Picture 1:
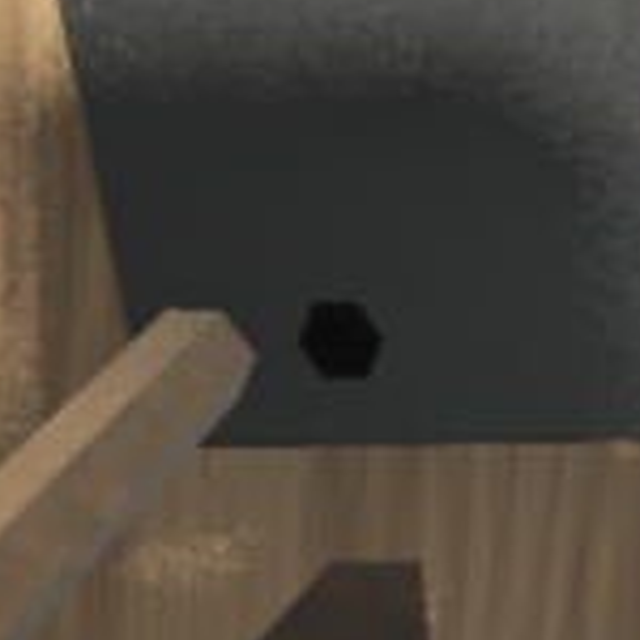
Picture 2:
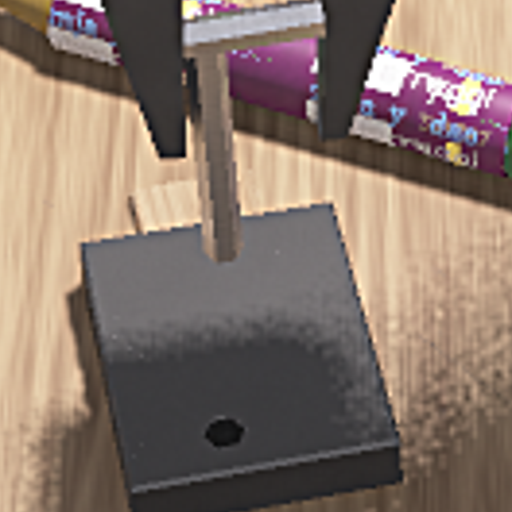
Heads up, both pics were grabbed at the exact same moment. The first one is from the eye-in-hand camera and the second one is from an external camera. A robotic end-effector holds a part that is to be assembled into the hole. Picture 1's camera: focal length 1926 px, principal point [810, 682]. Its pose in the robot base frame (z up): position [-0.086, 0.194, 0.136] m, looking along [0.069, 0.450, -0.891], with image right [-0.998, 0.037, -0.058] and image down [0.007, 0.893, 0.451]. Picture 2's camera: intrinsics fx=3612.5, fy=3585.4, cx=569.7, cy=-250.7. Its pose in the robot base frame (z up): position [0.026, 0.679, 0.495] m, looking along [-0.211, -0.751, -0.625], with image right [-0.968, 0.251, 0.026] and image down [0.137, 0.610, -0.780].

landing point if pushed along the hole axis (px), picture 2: [230, 387]
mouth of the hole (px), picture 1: [339, 341]
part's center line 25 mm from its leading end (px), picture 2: [215, 161]
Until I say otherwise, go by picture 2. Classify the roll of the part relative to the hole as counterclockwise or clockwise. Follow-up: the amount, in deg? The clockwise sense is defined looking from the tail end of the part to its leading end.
1° clockwise
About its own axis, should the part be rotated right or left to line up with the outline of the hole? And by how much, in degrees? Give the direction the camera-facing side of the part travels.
1° right
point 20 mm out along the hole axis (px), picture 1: [266, 418]
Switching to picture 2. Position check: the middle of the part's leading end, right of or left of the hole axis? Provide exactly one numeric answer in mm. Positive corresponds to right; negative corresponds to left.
1.6
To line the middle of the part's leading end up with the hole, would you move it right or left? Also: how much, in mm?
1.6 mm left
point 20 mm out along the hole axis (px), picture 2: [220, 359]
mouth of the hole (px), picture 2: [224, 431]
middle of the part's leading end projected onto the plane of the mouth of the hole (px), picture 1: [357, 218]
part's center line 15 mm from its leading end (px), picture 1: [112, 448]
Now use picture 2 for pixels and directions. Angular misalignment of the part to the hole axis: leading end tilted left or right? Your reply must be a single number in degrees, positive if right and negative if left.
2
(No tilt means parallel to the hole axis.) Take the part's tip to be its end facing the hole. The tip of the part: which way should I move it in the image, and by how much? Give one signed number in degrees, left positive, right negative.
2°
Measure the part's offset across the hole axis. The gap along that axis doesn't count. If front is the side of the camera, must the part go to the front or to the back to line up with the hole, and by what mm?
To the front, 10.7 mm.
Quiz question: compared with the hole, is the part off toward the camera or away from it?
Away from it
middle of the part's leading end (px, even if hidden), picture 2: [224, 250]
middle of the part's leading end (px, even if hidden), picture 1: [205, 353]
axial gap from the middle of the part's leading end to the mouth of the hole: 37.2 mm
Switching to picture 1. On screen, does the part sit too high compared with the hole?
Yes
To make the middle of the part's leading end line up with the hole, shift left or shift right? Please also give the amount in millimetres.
2.7 mm left
